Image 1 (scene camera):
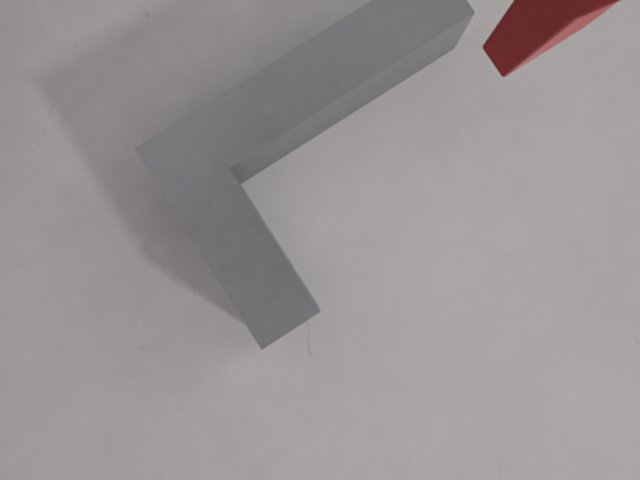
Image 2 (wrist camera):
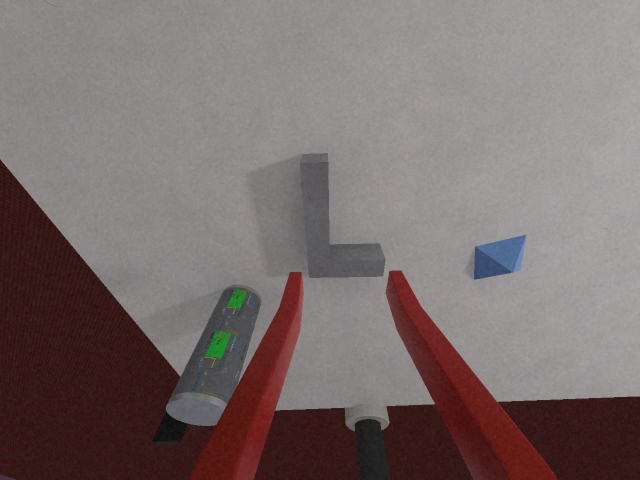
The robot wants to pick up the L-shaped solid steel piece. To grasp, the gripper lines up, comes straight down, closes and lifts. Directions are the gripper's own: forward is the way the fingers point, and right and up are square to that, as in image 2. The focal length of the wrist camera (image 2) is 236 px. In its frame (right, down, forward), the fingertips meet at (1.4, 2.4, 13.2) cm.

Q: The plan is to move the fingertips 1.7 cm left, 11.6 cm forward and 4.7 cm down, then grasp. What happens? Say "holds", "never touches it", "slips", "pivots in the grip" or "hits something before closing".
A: holds
